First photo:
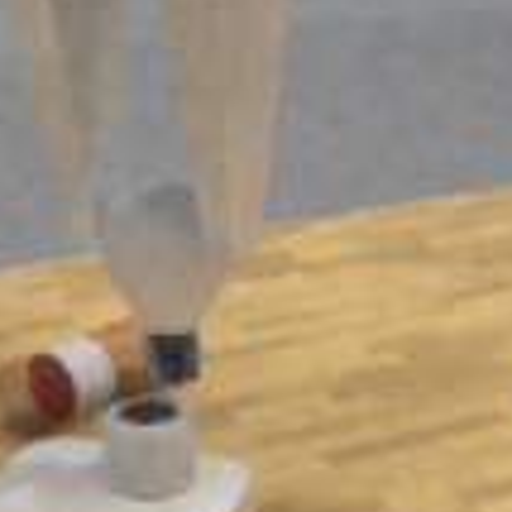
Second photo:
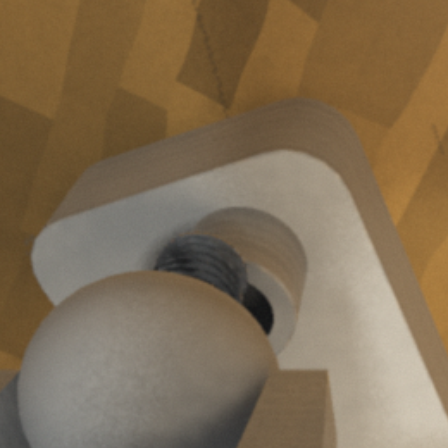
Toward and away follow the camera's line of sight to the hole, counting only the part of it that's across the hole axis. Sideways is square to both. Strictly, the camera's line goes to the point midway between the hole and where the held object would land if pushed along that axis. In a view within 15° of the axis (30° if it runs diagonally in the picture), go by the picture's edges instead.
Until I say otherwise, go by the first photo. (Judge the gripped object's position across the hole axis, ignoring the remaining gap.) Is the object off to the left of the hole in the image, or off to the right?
It's off to the right.

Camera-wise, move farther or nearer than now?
Nearer

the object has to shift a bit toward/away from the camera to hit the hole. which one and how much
toward, 8.3 mm

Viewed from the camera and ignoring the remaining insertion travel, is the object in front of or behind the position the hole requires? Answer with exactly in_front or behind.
behind
